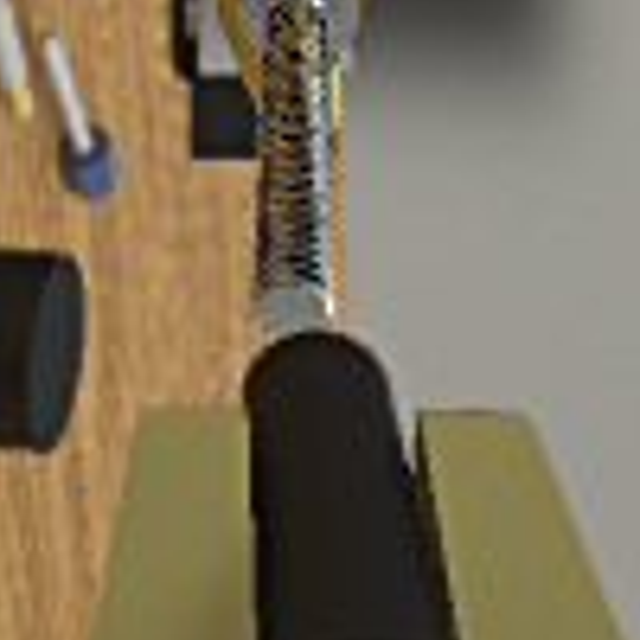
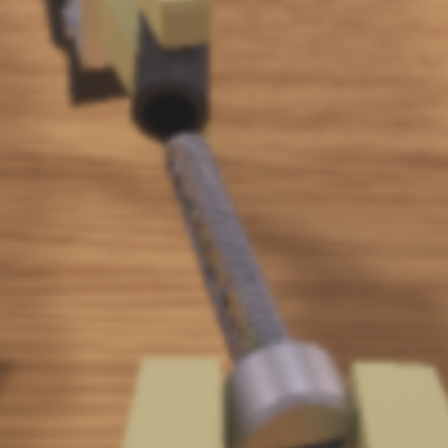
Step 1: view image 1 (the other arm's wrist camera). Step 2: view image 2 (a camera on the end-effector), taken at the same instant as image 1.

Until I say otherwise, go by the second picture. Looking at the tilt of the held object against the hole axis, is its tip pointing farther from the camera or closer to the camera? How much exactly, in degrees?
6° farther

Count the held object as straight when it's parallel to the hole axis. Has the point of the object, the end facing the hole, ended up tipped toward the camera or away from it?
Away from it

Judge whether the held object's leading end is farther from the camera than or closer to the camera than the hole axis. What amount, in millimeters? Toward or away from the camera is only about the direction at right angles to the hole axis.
1.0 mm farther

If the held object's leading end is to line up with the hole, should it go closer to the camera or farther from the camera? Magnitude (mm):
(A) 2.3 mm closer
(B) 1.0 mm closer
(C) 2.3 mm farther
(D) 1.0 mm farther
B

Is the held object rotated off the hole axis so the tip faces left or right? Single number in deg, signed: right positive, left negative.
-14

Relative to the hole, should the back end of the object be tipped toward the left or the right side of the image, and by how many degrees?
Toward the left side, 14 degrees

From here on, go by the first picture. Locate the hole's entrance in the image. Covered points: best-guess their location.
(314, 395)

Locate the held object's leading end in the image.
(292, 313)

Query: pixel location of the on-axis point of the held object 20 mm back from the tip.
(295, 119)

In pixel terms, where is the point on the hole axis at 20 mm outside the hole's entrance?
(290, 231)

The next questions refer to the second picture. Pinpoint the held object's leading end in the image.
(186, 153)

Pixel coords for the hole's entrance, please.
(170, 114)

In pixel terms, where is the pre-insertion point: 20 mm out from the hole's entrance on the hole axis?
(163, 240)

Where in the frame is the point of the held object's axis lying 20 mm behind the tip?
(232, 275)

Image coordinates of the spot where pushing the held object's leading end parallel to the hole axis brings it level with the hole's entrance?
(187, 121)

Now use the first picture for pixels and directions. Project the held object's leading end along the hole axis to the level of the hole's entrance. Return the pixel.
(299, 366)
